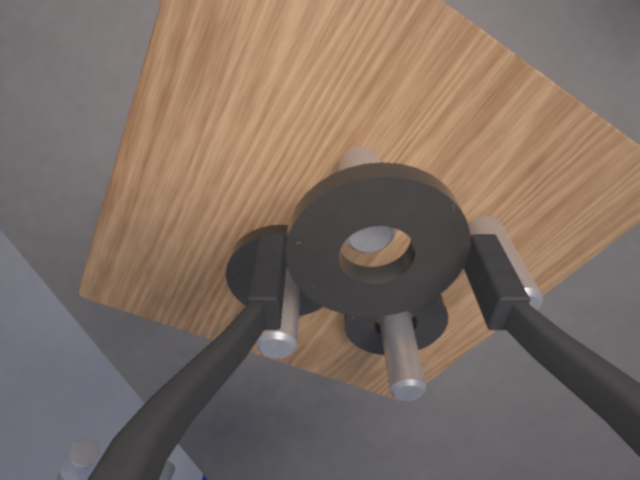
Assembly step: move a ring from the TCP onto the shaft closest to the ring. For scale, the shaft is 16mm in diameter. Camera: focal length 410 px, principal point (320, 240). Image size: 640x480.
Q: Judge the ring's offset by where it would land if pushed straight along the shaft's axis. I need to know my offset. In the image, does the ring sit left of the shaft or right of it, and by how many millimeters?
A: Right of it, 1.1 mm
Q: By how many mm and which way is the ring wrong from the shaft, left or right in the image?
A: 1.1 mm right
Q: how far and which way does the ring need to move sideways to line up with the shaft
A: 1.1 mm left
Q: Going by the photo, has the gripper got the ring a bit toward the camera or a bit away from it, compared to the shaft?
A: A bit away from the camera, 0.7 mm.
